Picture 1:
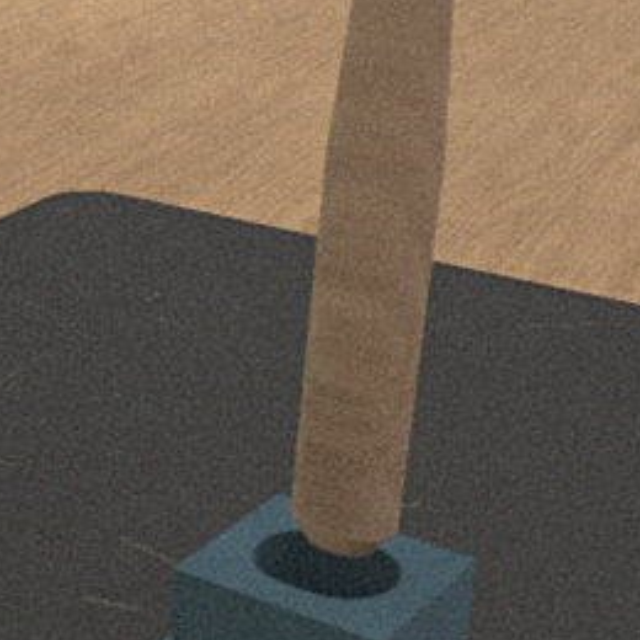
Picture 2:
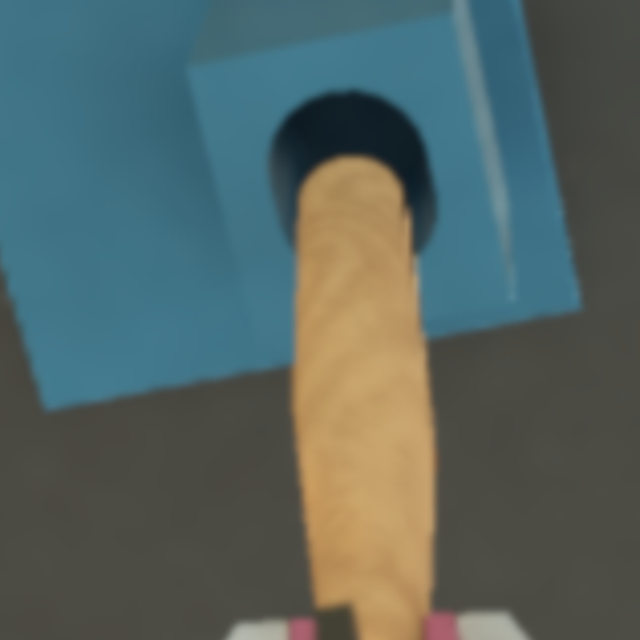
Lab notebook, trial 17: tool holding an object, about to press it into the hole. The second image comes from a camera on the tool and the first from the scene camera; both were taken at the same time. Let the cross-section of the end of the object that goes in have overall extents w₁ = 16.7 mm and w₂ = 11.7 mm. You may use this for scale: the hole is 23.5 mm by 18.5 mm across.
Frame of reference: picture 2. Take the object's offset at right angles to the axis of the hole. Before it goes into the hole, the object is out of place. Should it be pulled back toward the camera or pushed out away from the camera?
Pulled back
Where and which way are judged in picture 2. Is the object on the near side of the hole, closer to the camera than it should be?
No
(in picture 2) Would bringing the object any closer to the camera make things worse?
No
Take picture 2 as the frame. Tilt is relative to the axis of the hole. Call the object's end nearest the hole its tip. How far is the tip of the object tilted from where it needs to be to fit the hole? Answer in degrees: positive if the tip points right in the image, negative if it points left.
-3°
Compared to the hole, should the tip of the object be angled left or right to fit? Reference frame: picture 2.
Right.
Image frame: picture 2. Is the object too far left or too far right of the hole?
right
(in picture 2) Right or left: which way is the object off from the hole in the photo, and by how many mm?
Right, 0.7 mm
